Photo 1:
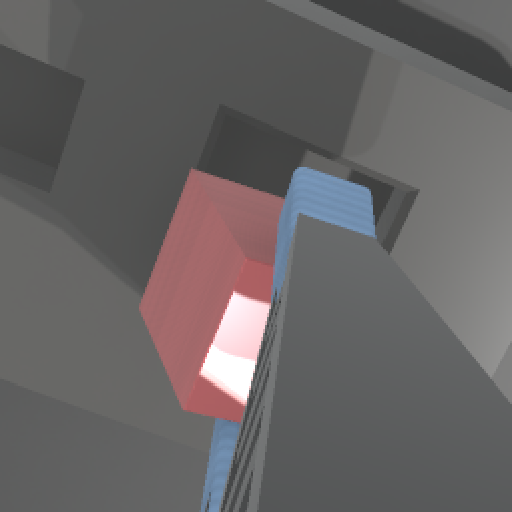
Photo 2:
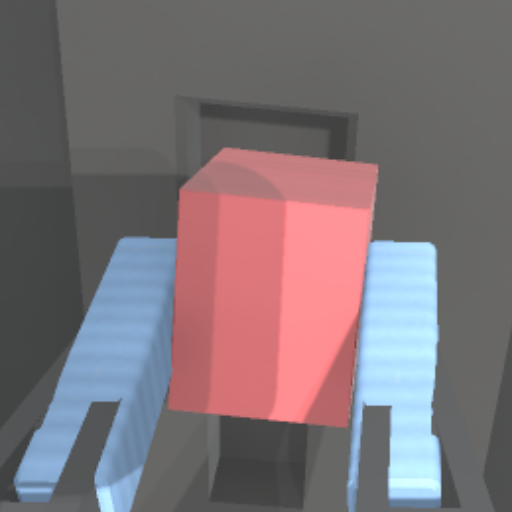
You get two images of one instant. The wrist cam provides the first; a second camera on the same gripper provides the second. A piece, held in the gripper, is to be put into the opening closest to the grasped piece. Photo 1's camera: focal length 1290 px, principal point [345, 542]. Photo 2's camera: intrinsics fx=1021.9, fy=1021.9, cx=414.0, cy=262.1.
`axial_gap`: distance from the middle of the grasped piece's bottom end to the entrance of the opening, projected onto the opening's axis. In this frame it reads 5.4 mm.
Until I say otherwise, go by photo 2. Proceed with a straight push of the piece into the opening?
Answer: No. Tilt the piece's rear end 3.9° right and 16.8° to the far side, pivoting on its leading end. Move the piece 5.0 mm left and 2.4 mm to the near side. Then guide it straight in.

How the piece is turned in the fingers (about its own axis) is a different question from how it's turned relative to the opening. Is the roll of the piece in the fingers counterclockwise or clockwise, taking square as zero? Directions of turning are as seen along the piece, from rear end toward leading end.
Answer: clockwise
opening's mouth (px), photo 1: [287, 228]
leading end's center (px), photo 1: [250, 264]
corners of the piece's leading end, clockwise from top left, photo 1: [190, 167], [361, 222], [303, 350], [137, 307]
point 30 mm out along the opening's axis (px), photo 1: [288, 318]
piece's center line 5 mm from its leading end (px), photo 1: [261, 282]
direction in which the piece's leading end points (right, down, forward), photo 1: [-0.32, -0.59, 0.75]
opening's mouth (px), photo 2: [264, 201]
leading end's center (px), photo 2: [294, 248]
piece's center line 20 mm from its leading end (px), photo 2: [272, 297]
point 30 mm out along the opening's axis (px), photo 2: [224, 347]
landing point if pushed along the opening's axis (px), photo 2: [298, 226]
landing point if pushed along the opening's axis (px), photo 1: [251, 250]

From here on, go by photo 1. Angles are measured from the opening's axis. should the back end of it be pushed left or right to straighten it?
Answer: left
